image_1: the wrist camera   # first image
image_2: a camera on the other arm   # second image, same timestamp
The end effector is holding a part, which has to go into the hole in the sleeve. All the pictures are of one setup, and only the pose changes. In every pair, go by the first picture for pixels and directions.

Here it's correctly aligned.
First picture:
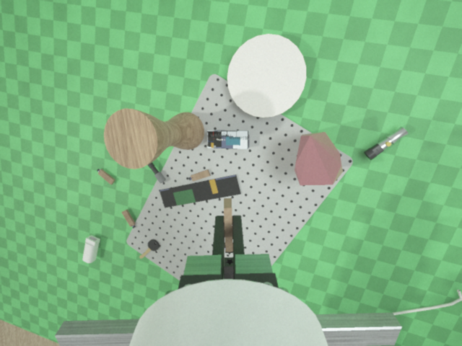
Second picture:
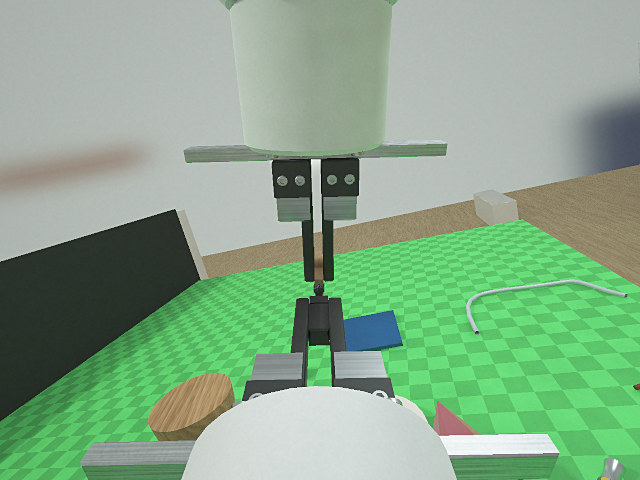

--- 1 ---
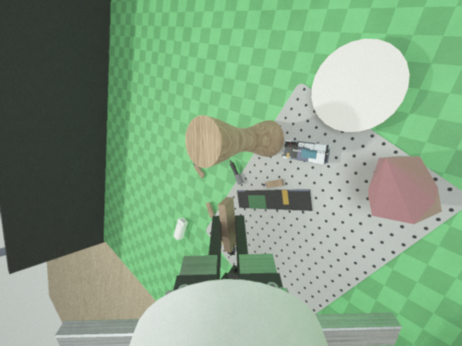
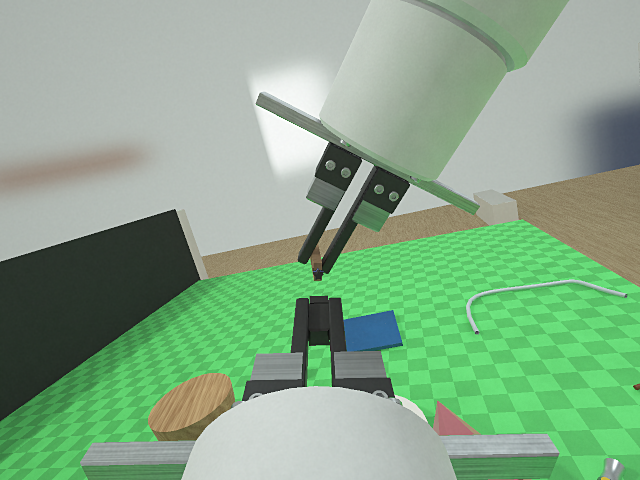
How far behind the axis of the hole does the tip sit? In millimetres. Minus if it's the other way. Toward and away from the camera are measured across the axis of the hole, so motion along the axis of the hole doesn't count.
-4

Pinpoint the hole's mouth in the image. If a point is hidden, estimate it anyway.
(236, 270)

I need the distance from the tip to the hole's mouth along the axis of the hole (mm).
17 mm

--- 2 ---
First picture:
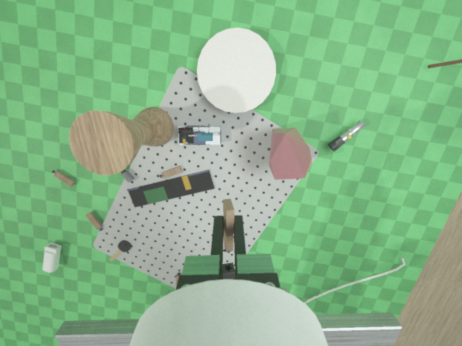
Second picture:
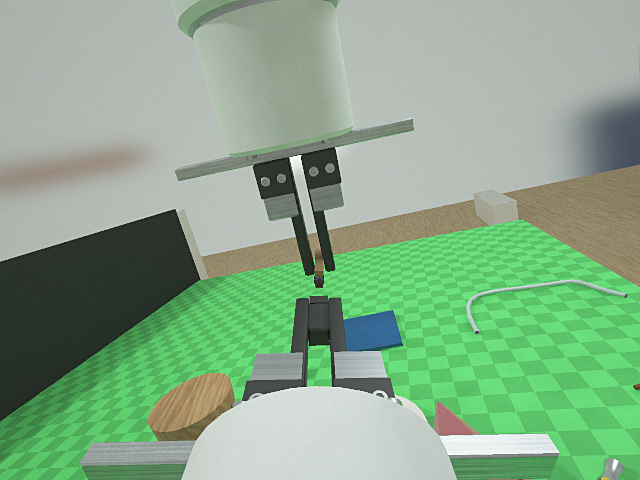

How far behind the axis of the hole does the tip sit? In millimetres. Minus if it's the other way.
0

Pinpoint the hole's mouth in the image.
(228, 267)

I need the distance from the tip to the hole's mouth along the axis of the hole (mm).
16 mm

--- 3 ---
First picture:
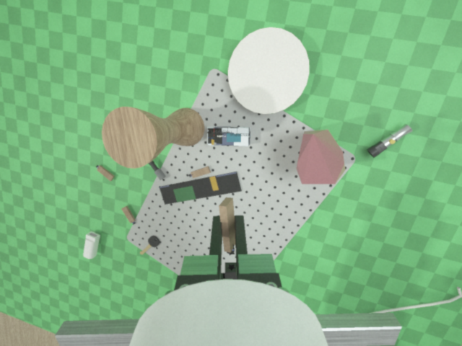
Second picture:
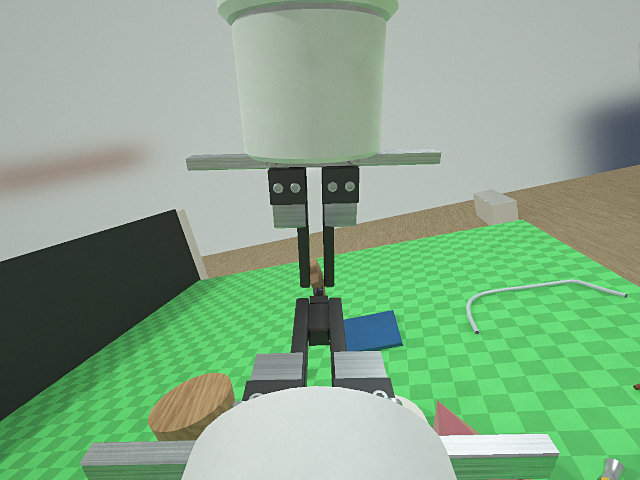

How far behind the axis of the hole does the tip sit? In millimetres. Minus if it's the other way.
2

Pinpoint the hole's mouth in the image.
(231, 267)

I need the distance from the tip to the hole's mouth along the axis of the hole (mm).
10 mm

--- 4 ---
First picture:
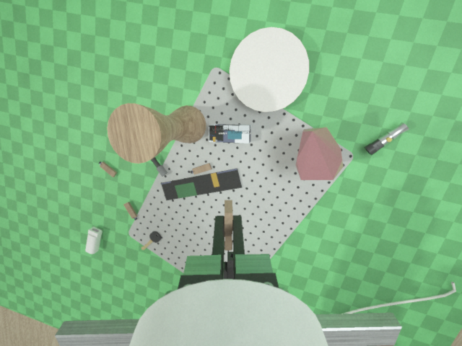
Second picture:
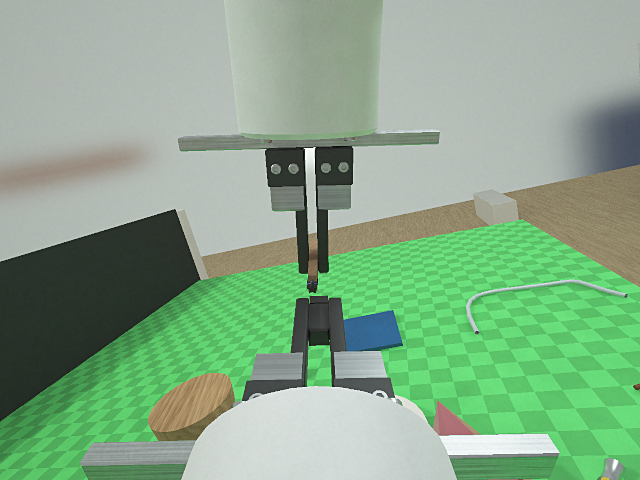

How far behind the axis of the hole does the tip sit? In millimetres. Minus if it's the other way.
-2

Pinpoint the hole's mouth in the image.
(233, 255)

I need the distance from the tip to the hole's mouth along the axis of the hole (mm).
8 mm

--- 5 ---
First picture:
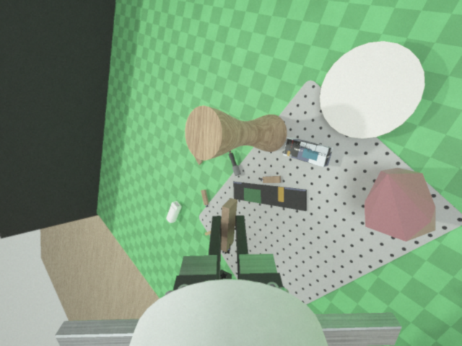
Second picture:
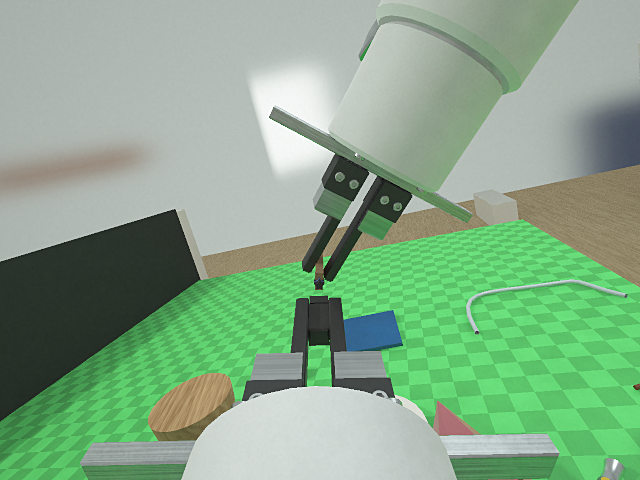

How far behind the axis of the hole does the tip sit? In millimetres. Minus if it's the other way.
2

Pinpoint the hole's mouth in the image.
(223, 275)

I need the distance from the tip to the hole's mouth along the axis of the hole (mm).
19 mm
